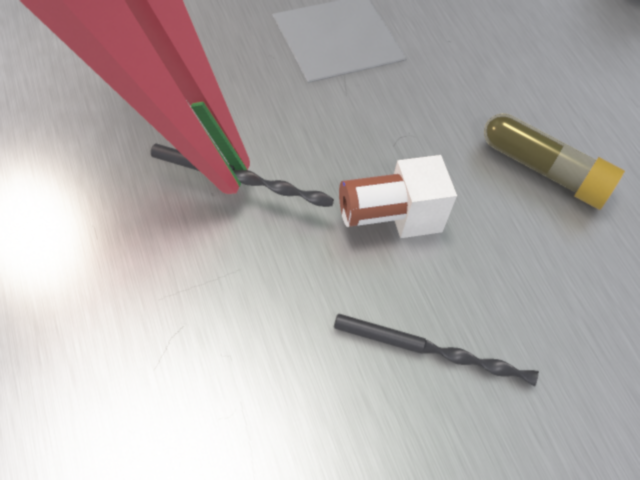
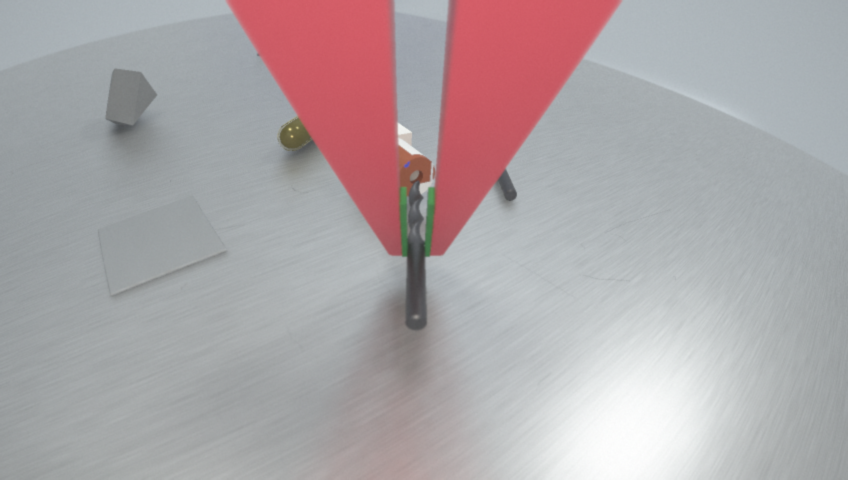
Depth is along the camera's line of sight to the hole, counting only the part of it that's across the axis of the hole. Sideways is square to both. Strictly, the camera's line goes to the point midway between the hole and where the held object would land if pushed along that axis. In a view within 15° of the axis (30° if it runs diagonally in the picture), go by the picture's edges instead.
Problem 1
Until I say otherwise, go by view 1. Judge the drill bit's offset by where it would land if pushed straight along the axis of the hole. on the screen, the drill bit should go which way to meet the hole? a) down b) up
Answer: a
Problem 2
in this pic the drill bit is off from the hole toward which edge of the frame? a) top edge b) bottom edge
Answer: a
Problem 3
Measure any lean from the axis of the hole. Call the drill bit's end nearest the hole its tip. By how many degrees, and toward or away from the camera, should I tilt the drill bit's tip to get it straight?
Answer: 18.7 degrees, away from the camera.
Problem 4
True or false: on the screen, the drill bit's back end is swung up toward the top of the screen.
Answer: True
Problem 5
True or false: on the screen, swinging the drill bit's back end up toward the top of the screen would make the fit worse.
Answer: True
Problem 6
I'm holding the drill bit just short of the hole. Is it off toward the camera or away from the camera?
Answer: It's off away from the camera.
